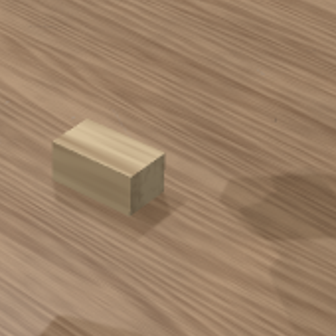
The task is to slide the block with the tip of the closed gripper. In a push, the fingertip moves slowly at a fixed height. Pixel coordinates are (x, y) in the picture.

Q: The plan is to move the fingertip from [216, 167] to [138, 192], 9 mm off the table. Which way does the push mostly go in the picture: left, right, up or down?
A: left

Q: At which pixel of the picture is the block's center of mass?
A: [108, 166]

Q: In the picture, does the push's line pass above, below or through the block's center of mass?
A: Below it

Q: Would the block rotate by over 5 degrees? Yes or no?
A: Yes
